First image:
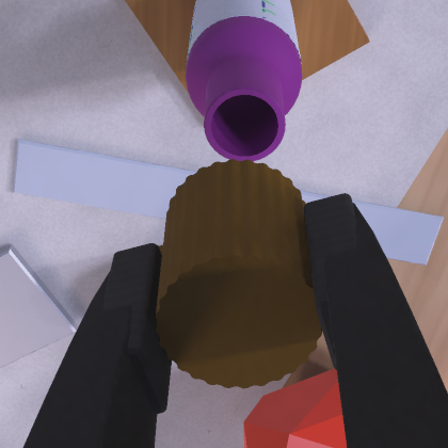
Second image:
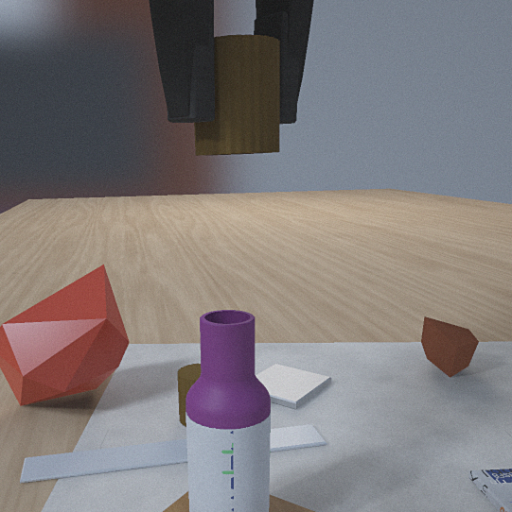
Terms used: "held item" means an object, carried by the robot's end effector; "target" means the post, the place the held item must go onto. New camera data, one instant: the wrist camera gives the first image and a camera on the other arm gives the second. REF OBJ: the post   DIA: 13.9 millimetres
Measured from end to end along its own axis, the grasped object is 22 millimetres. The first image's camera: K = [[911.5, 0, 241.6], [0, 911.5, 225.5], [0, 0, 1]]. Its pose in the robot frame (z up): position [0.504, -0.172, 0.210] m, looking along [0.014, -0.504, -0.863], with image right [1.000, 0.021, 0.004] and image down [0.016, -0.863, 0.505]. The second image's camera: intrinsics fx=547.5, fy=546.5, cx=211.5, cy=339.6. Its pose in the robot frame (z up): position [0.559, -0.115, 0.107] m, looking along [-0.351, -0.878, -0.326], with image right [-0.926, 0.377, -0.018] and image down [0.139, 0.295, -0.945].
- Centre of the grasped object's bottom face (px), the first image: (237,222)
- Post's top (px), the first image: (244,126)
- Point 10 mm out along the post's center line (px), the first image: (245,151)
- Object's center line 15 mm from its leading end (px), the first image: (238,289)
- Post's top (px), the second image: (227,317)
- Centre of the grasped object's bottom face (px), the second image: (237,153)
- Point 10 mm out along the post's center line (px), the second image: (226,277)
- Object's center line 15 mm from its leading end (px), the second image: (235,79)
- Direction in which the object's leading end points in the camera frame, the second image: [0.04, 0.95, 0.31]
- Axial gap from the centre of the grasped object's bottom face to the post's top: 38.6 mm
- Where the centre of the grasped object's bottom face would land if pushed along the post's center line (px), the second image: (237,320)
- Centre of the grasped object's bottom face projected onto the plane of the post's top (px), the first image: (237,106)

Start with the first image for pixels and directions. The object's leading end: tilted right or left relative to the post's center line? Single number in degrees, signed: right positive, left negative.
-1

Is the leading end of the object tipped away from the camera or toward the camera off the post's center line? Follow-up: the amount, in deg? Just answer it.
1° toward

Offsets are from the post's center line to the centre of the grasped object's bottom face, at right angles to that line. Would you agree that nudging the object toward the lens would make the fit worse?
Yes

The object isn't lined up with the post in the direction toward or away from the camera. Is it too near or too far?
Too near

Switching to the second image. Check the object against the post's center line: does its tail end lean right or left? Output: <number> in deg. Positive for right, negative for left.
-1
